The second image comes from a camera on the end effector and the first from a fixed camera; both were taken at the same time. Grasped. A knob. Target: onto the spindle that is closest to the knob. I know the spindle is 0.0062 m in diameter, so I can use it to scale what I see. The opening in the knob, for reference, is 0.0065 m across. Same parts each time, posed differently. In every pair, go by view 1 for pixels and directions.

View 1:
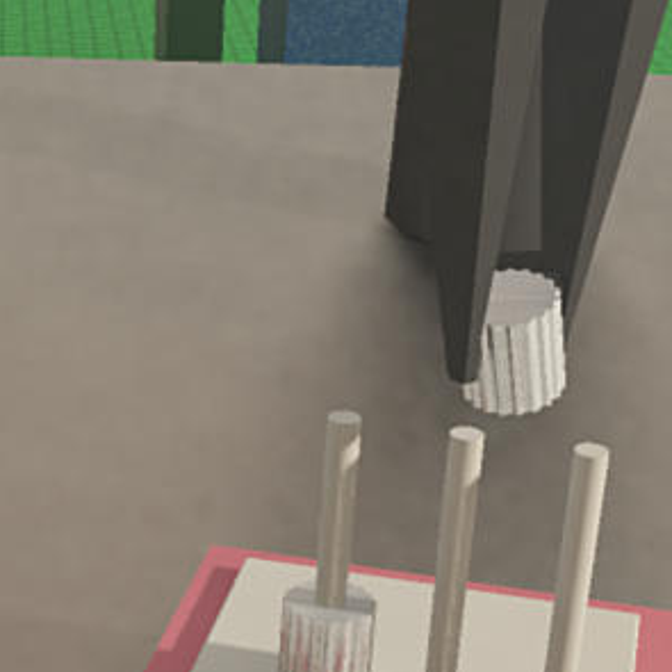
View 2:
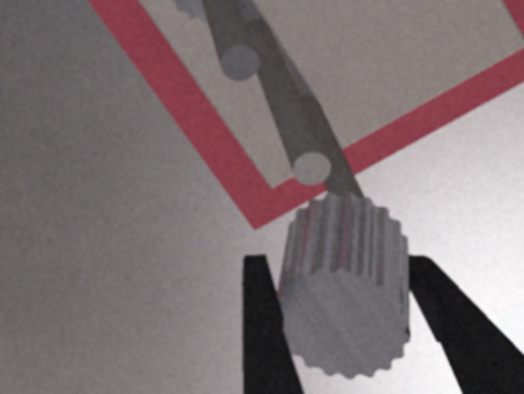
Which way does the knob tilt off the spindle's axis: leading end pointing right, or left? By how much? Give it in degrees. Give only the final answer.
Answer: Right, 10°
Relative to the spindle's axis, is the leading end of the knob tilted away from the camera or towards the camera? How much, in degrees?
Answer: Away, 14°
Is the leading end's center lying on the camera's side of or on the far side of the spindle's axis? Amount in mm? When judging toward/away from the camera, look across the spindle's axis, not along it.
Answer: Camera's side, 1 mm
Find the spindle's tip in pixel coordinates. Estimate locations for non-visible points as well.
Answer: [467, 433]
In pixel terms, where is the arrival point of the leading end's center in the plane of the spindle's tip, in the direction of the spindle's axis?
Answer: [507, 440]

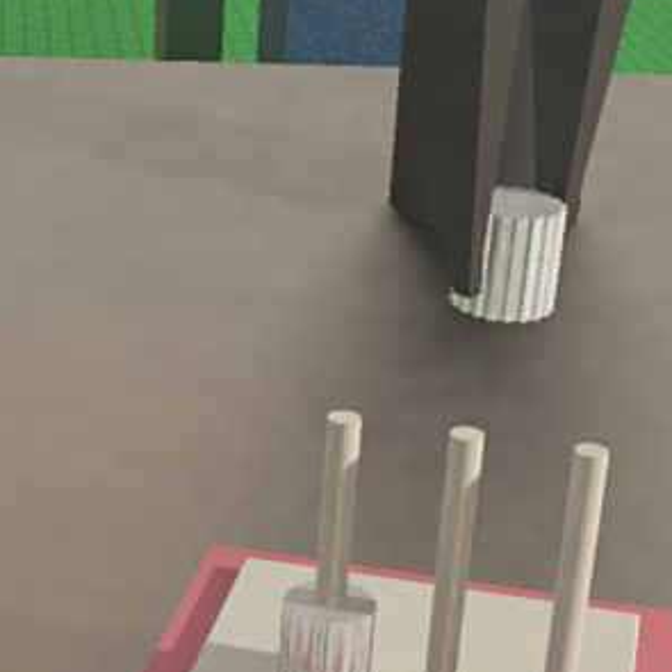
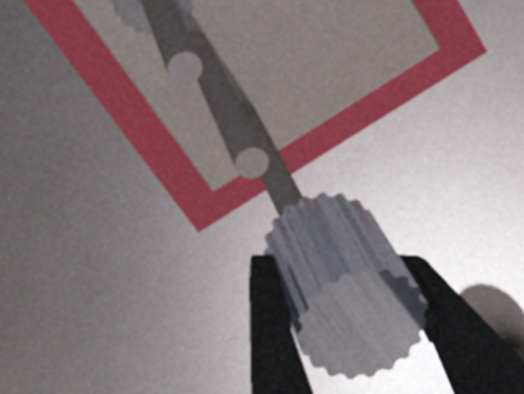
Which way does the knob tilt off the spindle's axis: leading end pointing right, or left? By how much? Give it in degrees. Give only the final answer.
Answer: Left, 1°
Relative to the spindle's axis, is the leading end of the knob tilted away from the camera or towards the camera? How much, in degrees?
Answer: Away, 1°
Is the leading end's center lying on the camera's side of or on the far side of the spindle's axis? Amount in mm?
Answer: Far side, 4 mm
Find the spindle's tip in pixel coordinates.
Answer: [467, 433]
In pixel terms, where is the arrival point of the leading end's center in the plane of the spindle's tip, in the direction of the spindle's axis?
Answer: [487, 427]
